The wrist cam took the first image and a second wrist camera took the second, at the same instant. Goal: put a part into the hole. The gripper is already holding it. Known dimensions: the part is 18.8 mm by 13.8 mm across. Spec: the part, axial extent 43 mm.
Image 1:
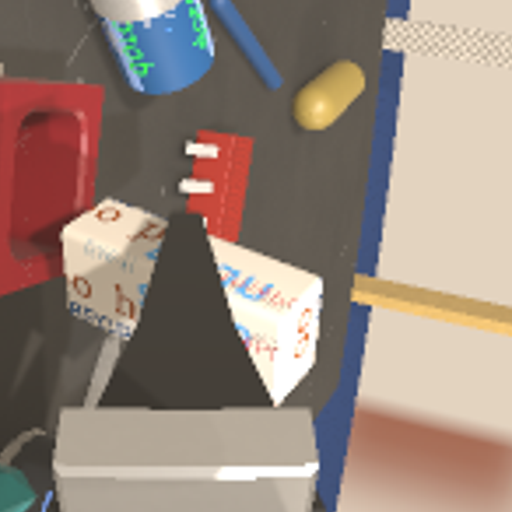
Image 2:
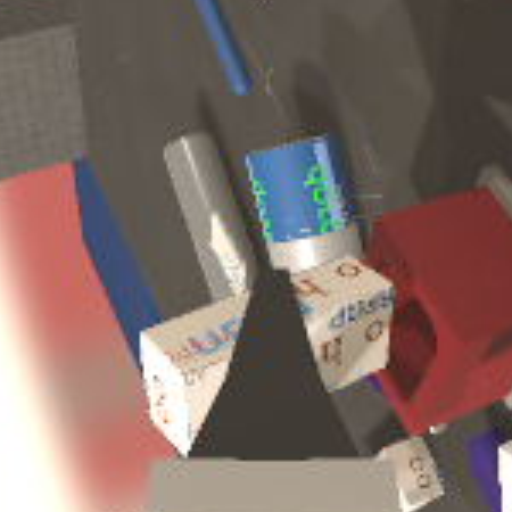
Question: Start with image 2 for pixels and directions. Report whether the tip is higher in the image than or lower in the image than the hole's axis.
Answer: Higher
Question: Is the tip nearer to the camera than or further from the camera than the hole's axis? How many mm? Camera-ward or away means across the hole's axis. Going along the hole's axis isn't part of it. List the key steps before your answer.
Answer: Image 2: tip at (366, 310), hole at (395, 332)
Image 1: tip at (89, 255), hole at (50, 184)
Let g be the gap along the axis, d the offset away from image 2's camera, and s the offset downward in image 2
s ≈ -5.8 mm
In image 2 it looks 3.6 mm out along the axis: 0.9 g + 0.45 d + 0.01 s = 3.6
In image 1 it looks 11.3 mm across the axis (down is positive): -0.96 d - 0.28 s = 11.3
Solving: g = 9.1 mm, d = -10.1 mm
=> Nearer, 10.1 mm
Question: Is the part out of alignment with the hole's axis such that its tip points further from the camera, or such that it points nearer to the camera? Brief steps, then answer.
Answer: If it were straight, the part would be seen about 65° from end-on
It's seen about 55° from end-on
Its tail end leans 65 - 55 = 10° nearer to the camera, so its tip points further from the camera
=> Further
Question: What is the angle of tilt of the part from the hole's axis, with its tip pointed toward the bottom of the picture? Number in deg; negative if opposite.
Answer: -4
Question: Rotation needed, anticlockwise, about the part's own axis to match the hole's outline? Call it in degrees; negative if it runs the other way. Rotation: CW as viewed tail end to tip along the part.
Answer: -22
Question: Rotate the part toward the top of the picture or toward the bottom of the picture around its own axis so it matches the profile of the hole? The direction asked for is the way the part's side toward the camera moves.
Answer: Down
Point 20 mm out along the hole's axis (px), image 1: (148, 202)
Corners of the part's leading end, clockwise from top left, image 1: (59, 228), (111, 194), (116, 279), (68, 316)
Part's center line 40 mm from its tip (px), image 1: (284, 338)
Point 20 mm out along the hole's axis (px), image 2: (306, 363)
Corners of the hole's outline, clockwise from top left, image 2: (383, 251), (440, 339), (404, 407), (357, 326)
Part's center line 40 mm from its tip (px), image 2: (177, 390)
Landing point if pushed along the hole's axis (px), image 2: (407, 296)
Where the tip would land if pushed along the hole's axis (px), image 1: (47, 246)
